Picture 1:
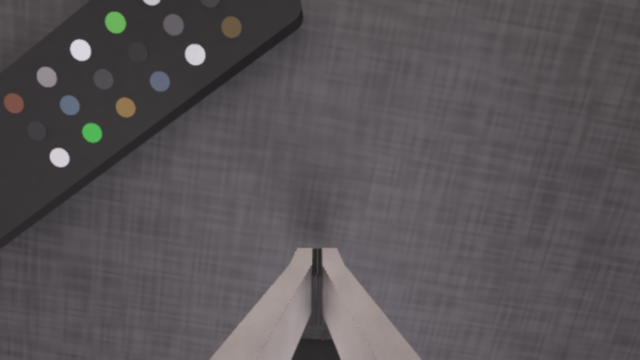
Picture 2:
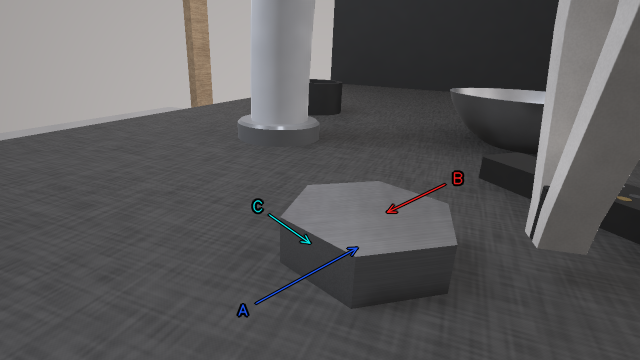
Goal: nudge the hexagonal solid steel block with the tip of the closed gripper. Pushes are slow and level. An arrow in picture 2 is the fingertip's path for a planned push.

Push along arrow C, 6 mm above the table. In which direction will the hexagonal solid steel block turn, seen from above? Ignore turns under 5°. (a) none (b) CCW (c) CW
b
